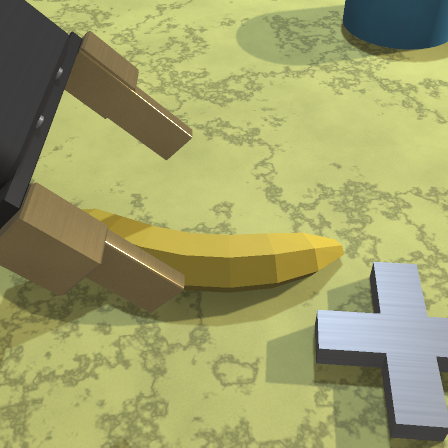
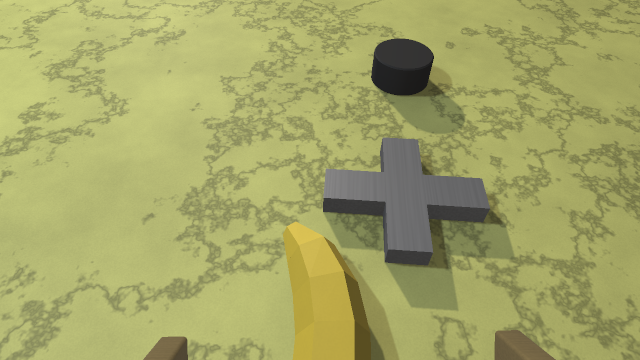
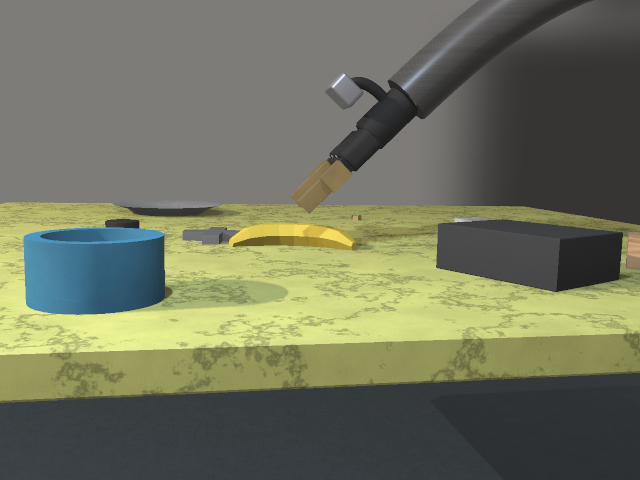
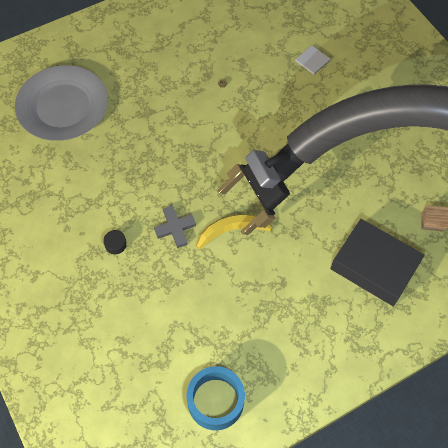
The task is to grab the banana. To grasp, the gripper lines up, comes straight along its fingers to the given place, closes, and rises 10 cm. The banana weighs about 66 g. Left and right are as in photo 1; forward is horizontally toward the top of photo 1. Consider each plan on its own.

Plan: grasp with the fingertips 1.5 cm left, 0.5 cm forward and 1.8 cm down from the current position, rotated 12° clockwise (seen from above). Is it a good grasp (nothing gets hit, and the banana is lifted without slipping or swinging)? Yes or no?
No

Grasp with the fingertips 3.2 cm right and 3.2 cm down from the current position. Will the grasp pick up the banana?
Yes

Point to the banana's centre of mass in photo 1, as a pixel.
(191, 253)

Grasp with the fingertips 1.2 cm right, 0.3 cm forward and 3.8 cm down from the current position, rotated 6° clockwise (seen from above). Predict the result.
It's held firmly, and lifts cleanly.

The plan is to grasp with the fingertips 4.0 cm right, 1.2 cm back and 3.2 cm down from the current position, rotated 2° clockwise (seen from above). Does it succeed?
Yes.

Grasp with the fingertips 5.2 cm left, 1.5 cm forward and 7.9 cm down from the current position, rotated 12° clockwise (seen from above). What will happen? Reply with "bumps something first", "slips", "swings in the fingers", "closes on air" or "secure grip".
bumps something first

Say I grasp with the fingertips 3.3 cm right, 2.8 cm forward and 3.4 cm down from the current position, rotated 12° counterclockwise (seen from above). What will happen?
It's held firmly, and lifts cleanly.

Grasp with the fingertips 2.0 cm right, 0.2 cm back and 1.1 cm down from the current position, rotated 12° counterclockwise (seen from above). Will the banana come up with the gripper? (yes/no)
no

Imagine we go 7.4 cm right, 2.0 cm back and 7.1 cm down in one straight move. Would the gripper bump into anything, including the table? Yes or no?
Yes

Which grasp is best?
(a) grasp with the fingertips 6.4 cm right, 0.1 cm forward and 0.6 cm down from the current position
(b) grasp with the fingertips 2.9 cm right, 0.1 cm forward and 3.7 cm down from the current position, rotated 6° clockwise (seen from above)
(b)
